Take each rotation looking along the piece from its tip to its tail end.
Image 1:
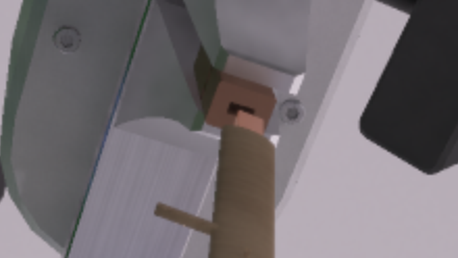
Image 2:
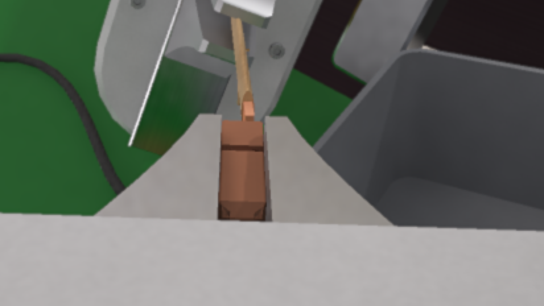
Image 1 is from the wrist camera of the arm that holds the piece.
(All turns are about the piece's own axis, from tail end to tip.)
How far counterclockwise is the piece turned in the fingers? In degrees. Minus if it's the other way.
20
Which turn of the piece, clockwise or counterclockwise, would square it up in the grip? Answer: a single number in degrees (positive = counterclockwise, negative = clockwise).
-20
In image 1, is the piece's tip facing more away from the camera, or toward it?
away
